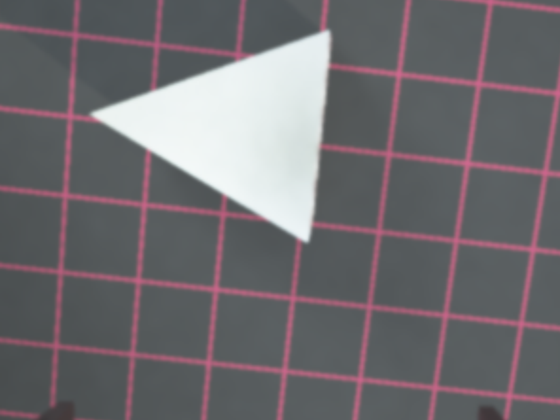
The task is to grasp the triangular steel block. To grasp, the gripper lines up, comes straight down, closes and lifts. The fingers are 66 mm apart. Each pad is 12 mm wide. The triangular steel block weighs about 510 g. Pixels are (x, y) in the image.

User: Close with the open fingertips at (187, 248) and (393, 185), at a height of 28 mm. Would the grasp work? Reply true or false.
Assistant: false
